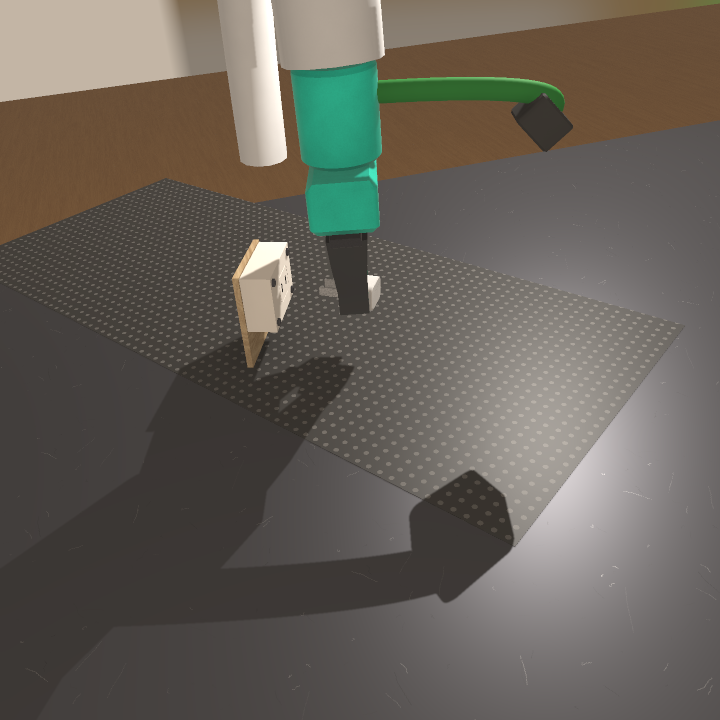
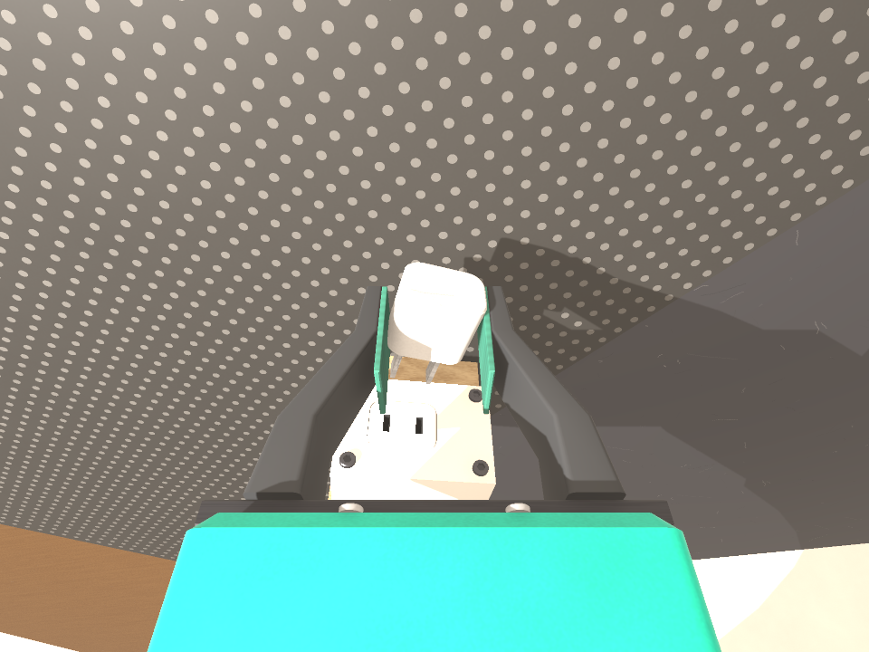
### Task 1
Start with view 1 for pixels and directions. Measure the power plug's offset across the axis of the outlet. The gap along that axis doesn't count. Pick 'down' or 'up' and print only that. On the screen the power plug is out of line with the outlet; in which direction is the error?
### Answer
down
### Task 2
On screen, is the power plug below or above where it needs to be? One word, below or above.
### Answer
below
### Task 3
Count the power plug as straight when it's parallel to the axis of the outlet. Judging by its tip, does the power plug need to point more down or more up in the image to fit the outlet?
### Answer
down
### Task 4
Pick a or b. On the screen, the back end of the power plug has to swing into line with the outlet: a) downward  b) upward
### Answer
b
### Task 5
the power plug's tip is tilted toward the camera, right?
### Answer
no
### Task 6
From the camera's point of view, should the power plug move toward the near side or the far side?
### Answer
Toward the near side.
